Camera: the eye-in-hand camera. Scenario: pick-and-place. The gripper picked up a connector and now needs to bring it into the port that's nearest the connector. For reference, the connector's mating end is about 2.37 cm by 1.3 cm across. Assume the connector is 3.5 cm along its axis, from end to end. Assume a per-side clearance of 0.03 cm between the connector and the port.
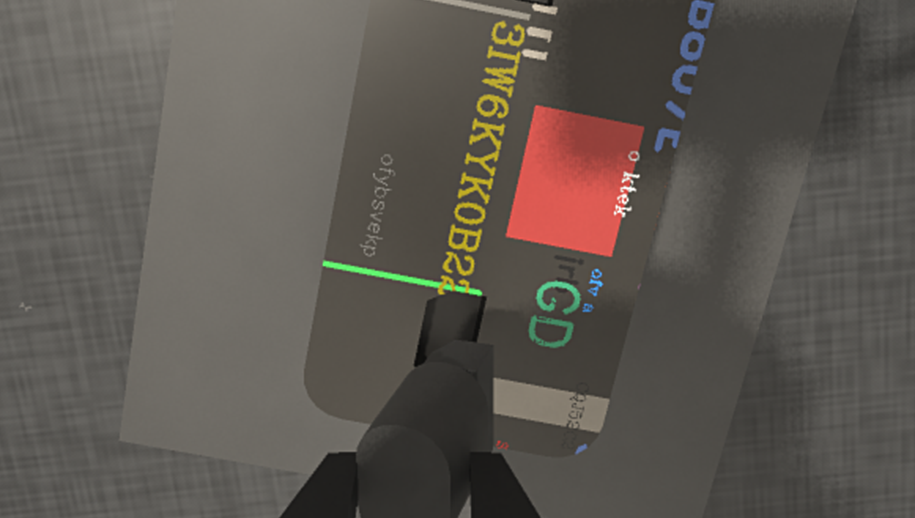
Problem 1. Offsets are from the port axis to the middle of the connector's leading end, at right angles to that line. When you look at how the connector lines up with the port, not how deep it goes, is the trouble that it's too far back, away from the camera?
No

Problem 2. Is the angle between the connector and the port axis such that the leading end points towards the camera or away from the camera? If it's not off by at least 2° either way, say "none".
Towards

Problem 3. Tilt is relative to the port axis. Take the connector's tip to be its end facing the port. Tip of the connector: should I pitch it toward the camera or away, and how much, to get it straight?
Away, 3°

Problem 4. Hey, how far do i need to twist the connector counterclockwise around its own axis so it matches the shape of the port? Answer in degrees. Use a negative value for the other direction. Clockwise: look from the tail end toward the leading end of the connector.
-11

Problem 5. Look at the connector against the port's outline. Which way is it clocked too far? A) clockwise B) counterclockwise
B

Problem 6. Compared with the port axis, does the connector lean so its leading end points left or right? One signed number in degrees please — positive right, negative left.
18

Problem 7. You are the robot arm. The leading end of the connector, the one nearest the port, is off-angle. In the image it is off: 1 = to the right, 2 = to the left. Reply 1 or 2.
1
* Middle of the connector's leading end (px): [463, 392]
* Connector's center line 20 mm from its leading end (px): [431, 444]
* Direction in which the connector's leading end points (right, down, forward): [0.31, -0.30, 0.90]
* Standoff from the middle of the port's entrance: 32.3 mm
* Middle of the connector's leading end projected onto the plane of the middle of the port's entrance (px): [461, 330]
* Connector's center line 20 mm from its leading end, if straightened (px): [464, 441]
